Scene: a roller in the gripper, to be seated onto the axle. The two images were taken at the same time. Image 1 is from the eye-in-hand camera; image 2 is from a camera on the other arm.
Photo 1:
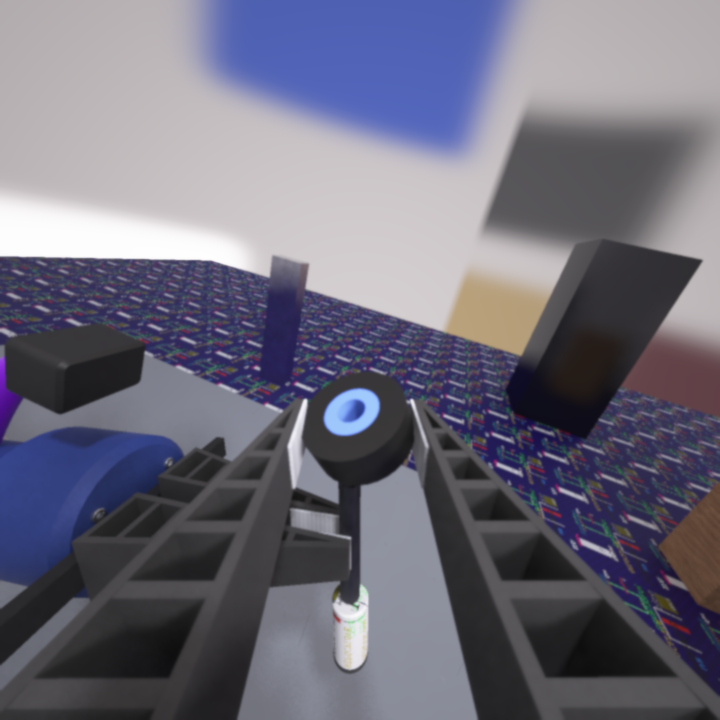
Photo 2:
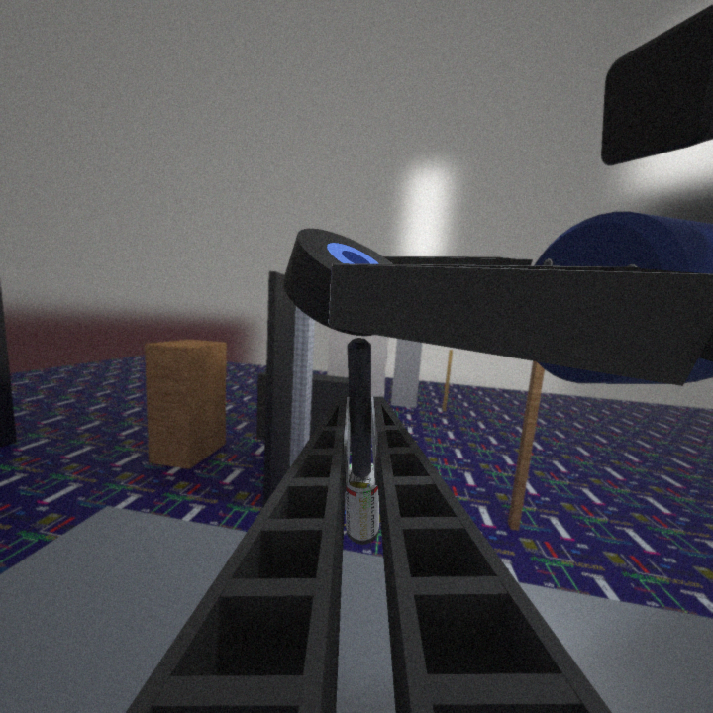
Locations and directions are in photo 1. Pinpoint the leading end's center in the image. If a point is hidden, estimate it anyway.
(365, 437)

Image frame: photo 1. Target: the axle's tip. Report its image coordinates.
(349, 476)

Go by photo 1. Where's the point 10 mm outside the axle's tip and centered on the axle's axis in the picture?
(349, 452)

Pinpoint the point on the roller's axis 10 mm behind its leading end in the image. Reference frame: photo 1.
(356, 421)

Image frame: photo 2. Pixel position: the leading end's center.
(337, 301)

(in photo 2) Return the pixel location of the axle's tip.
(359, 340)

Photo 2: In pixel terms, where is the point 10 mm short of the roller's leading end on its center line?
(349, 276)

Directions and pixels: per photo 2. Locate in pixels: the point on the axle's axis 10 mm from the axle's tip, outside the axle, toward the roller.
(358, 311)

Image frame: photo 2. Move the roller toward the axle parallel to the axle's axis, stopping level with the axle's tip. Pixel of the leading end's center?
(339, 336)

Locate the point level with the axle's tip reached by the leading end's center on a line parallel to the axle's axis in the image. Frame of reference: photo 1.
(364, 466)

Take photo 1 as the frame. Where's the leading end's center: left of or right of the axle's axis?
Right

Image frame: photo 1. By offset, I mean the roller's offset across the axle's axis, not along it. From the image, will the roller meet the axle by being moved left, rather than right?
Yes

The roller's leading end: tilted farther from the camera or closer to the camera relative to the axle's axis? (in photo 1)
Farther

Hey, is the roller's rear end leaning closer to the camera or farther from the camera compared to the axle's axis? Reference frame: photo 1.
Closer

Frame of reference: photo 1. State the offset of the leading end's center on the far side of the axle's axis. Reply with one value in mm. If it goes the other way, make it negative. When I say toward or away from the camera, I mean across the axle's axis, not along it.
6.2

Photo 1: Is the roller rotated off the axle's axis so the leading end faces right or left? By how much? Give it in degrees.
18° right

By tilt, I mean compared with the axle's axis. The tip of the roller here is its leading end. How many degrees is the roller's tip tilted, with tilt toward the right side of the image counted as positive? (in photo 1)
18°

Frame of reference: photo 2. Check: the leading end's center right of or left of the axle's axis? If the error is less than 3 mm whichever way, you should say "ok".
Left

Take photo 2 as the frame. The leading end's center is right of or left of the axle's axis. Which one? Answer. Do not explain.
Left

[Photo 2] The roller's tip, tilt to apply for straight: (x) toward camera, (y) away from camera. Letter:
x

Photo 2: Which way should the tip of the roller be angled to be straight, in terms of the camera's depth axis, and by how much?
Toward the camera, 16°
